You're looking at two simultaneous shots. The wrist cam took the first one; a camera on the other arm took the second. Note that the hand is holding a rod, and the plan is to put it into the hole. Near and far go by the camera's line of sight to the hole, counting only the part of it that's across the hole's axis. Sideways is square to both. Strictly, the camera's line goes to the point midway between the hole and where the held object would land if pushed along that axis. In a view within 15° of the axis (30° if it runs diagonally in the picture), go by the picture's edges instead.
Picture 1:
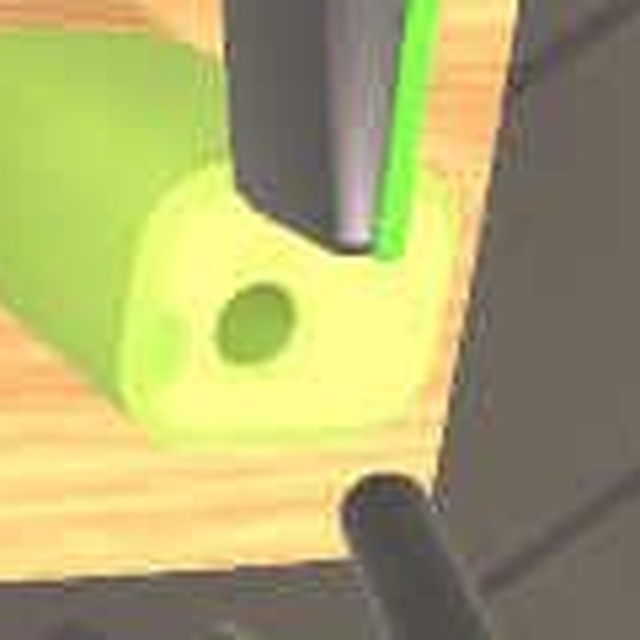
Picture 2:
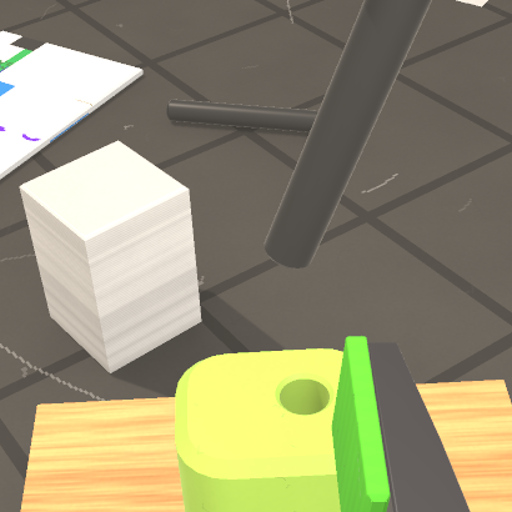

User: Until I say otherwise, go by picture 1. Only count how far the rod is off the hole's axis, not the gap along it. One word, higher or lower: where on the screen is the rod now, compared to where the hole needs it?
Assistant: lower
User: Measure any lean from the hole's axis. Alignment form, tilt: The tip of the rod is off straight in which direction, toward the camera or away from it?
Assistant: The tip is off straight by 17° away from the camera.
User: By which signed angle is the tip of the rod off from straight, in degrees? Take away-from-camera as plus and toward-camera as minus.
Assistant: +17°
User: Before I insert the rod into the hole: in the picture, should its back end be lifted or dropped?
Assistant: Lifted
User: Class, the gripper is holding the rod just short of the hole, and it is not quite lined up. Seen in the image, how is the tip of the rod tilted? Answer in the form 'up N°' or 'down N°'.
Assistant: up 11°
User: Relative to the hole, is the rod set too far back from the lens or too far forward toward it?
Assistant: Too far back from the lens, 5.2 mm.
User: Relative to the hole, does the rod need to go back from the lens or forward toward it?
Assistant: Forward toward the lens, 5.2 mm.
